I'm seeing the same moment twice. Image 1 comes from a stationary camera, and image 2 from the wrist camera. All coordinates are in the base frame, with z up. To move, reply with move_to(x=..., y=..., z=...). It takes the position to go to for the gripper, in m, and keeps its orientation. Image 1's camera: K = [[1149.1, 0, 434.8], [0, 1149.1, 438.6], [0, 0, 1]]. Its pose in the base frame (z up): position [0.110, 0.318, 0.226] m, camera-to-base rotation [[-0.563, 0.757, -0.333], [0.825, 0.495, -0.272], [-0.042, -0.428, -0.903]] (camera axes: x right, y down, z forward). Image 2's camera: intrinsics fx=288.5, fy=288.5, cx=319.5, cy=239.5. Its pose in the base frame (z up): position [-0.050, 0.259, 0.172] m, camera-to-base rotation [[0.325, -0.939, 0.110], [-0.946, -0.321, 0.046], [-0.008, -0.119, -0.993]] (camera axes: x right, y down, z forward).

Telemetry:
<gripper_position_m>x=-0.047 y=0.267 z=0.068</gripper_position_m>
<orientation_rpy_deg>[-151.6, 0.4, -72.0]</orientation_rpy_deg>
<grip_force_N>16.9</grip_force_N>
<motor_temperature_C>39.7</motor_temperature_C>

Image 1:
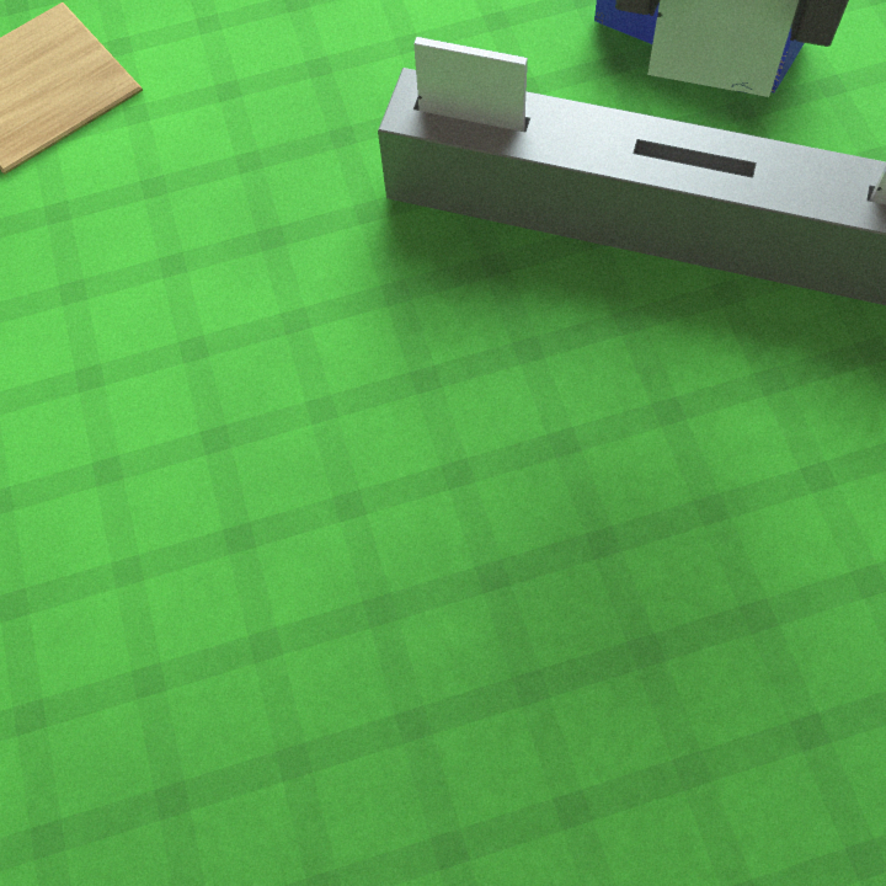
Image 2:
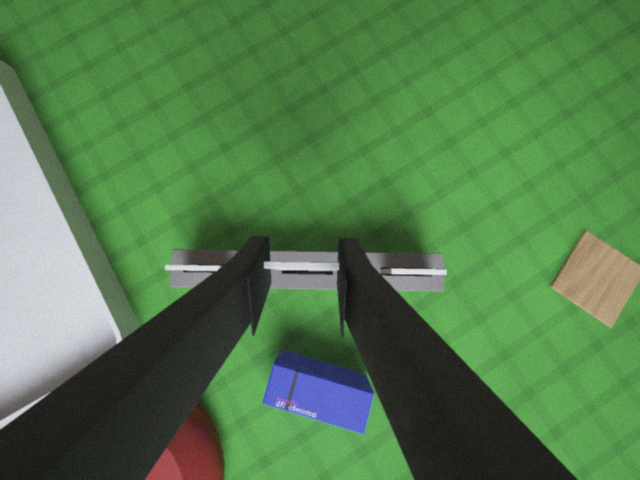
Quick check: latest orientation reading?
[-151.6, 0.4, -72.0]

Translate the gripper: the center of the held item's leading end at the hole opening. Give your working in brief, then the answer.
Now at x=-0.047 y=0.267 z=0.068
Move by x=-0.001 y=0.001 z=-0.024
x: -0.047 - 0.001 = -0.048
y: 0.267 + 0.001 = 0.268
z: 0.068 - 0.024 = 0.044
Final answer: move_to(x=-0.048, y=0.268, z=0.044)

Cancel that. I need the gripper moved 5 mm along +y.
move_to(x=-0.047, y=0.272, z=0.068)
